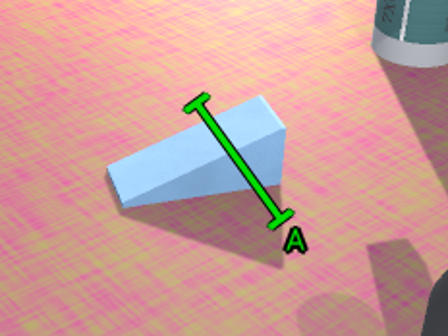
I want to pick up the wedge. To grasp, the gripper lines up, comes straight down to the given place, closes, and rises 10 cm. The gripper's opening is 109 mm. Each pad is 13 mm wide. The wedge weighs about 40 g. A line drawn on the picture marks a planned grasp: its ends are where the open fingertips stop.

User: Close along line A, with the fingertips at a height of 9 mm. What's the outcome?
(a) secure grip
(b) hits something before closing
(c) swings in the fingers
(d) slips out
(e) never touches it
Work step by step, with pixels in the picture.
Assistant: Open fingertips: (196, 103) and (280, 219)
Way in: clear.
The fingers overlap it by 19 mm from their tips.
Width at the pads: 32 mm
Once gripped, the pads press on it head-on.
Weight: about 40 g
Center of mass: (215, 155), 10 mm horizontally from the middle of where it's gripped
The pads can hold that.
Answer: a
